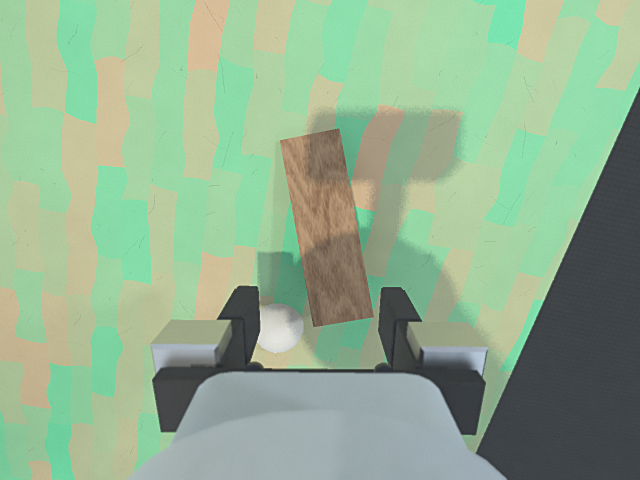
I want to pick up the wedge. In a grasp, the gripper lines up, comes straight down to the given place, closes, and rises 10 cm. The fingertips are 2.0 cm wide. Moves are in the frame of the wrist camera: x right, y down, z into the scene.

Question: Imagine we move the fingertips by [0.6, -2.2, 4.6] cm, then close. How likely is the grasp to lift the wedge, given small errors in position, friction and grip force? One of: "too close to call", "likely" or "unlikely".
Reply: too close to call

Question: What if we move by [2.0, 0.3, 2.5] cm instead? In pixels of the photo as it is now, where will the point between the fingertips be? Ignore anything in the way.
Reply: [359, 304]

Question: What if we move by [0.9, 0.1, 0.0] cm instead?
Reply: [339, 312]

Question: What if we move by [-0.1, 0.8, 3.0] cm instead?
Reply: [318, 311]

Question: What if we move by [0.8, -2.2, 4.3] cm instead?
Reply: [332, 254]
